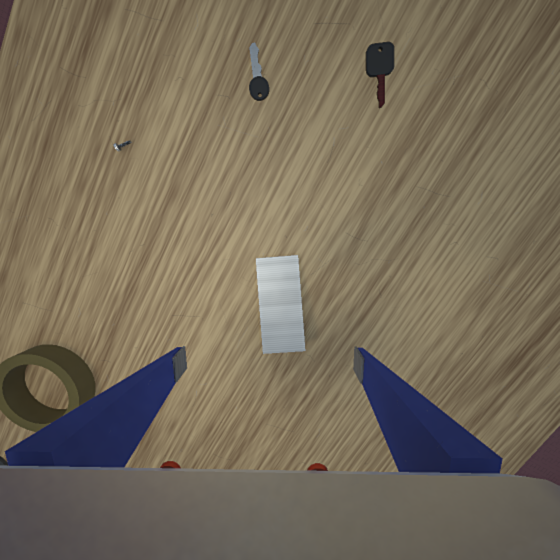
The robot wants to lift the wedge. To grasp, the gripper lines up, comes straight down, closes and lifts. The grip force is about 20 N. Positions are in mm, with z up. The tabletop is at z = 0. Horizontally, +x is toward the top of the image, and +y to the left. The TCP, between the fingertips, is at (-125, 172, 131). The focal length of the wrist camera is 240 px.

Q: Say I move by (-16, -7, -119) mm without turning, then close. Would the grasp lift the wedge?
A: Yes.

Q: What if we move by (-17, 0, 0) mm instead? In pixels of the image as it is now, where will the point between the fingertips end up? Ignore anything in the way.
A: (269, 384)

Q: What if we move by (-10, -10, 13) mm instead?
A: (287, 388)

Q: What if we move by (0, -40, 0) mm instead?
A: (338, 358)

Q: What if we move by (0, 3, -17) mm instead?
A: (266, 344)

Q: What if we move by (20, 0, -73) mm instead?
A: (274, 293)

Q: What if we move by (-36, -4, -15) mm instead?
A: (276, 395)

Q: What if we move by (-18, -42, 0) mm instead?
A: (339, 386)

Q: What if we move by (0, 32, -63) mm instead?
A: (237, 319)
